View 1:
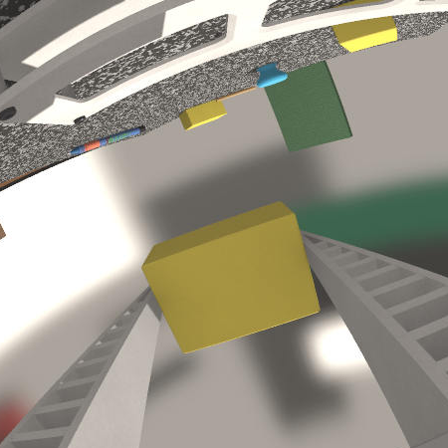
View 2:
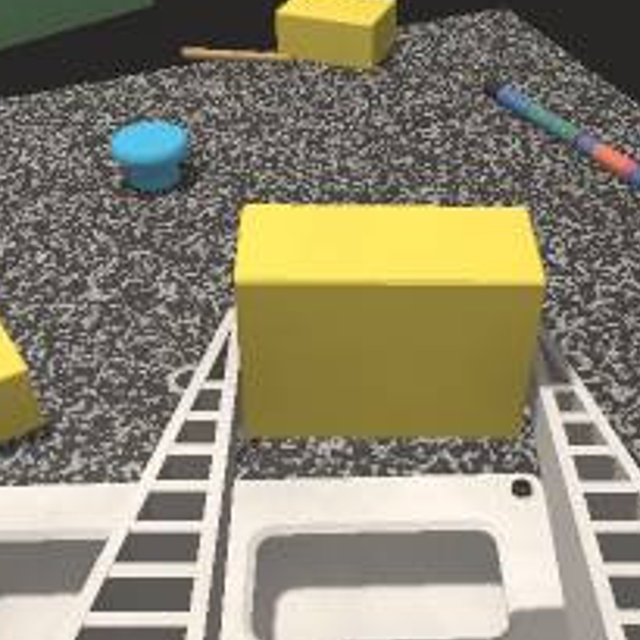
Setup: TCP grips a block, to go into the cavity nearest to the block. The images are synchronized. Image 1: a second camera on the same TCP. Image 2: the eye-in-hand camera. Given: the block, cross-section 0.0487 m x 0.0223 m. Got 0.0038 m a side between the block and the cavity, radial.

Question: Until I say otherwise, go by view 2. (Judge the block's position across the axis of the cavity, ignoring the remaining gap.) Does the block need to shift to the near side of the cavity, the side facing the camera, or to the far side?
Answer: far
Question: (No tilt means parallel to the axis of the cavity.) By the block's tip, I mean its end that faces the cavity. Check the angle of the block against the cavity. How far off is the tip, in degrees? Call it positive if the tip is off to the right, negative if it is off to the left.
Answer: -2°
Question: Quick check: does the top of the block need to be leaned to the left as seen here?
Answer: Yes.
